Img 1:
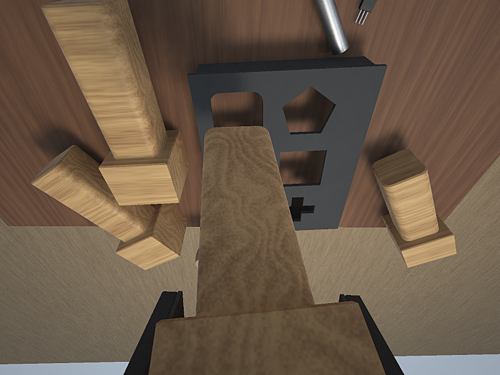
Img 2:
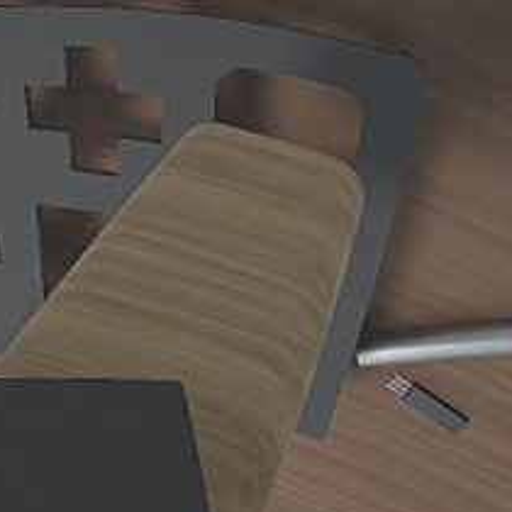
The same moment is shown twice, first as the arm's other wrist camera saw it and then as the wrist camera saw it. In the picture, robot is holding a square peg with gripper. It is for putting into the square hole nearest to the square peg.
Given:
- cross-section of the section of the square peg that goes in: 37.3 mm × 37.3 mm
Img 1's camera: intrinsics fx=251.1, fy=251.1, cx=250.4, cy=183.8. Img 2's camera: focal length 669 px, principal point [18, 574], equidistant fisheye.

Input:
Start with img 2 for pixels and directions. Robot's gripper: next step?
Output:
Swing the square peg's tail end 3.3 degrees right and 4.8 degrees towards the camera, pivoting on its tip. Roll it 3.4 degrees counterclockwise, as seen from its tail end. Move the square peg 1 mm left. Then push it straight in.
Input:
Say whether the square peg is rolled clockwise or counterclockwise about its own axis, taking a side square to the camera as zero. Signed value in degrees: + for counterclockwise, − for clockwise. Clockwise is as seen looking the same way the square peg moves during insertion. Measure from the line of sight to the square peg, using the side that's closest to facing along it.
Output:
12.4
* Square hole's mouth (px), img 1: [237, 117]
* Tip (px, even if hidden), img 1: [237, 152]
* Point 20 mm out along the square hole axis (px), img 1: [237, 130]
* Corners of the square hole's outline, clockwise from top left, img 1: [208, 93], [263, 91], [263, 138], [215, 140]
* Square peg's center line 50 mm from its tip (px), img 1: [244, 218]
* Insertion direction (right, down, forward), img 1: [-0.03, -0.66, 0.75]
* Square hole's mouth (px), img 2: [284, 142]
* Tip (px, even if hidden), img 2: [263, 215]
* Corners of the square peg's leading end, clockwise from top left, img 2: [190, 119], [366, 172], [323, 307], [176, 256]
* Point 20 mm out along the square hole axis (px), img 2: [274, 167]
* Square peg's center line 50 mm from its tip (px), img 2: [187, 361]
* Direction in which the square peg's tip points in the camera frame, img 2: [0.47, -0.80, 0.37]
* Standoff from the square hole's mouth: 48 mm
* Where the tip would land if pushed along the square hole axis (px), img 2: [288, 145]
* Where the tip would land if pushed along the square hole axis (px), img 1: [238, 115]
